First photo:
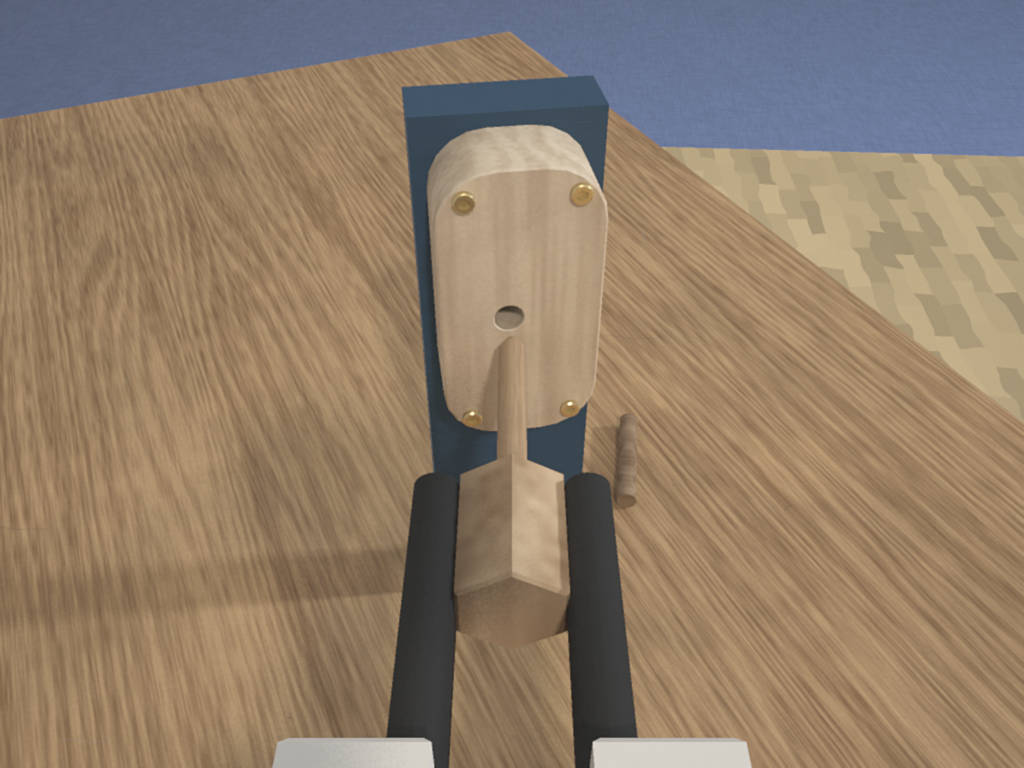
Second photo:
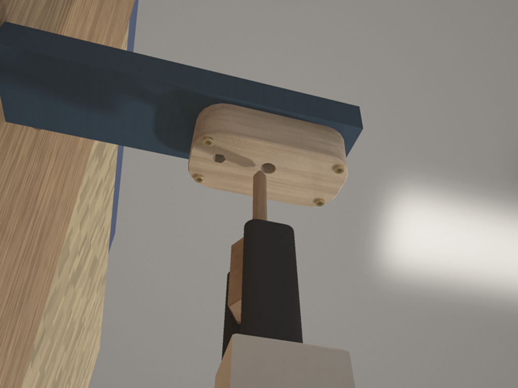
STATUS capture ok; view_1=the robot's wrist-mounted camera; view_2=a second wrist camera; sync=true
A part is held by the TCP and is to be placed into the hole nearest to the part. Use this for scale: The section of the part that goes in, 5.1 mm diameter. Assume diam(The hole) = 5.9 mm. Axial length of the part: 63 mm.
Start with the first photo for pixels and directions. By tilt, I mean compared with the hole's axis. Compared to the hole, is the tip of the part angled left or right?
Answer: Right.
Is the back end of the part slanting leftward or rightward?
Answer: It slants leftward.
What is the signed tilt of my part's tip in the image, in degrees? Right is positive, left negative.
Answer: 8°
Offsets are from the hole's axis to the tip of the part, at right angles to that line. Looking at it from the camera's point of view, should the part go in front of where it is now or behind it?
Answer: front
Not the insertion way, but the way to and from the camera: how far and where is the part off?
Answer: 3 mm too far from the camera
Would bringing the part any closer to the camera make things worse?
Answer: No
